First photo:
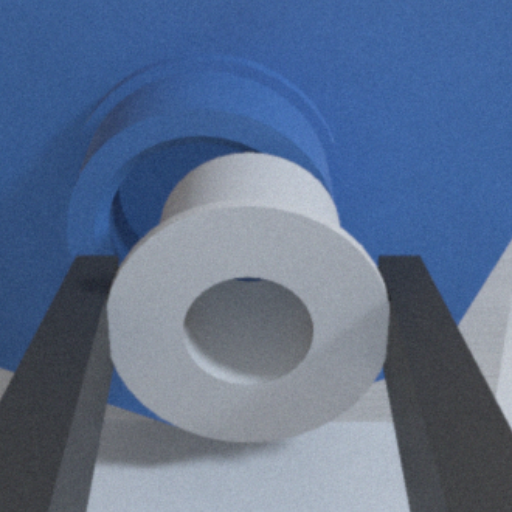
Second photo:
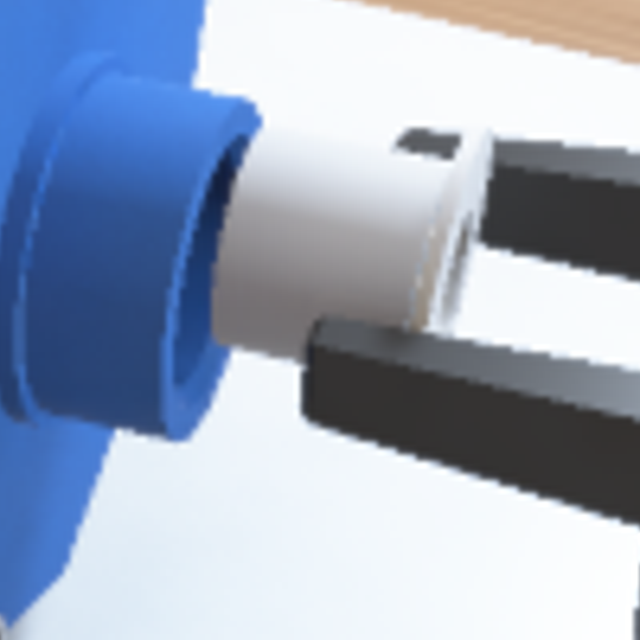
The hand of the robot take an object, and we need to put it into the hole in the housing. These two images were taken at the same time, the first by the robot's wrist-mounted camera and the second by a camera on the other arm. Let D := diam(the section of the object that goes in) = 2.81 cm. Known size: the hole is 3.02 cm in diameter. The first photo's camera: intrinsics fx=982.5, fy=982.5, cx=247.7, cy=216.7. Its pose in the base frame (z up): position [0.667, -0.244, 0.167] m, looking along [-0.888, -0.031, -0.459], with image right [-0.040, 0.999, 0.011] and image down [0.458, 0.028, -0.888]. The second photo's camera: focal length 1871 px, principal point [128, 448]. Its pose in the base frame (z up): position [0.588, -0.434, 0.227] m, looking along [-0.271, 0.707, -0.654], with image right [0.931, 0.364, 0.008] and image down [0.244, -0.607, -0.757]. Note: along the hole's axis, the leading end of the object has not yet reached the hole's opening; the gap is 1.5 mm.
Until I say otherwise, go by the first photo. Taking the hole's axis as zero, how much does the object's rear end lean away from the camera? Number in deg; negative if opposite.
+1
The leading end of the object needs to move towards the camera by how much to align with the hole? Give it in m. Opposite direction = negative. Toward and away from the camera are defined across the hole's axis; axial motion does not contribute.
-0.001
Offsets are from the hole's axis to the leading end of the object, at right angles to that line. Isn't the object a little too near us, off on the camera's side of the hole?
Yes
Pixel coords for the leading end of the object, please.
[249, 234]
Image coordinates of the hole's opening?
[202, 235]
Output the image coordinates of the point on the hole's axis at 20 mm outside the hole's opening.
[196, 303]
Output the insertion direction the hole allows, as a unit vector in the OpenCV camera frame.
[0.00, -0.46, 0.89]
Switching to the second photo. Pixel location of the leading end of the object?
[245, 235]
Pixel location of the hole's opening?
[216, 273]
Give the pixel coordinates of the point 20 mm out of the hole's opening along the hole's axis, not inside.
[376, 306]
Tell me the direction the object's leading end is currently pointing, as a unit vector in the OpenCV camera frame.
[-0.94, -0.24, 0.23]
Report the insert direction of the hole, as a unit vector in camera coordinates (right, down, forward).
[-0.94, -0.22, 0.24]
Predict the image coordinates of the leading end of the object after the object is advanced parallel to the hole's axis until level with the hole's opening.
[234, 233]
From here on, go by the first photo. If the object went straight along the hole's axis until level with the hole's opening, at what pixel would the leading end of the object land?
[249, 230]
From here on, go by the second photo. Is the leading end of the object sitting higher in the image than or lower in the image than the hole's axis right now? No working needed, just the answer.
Higher
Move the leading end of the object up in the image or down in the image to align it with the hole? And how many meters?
Down, 0.005 m
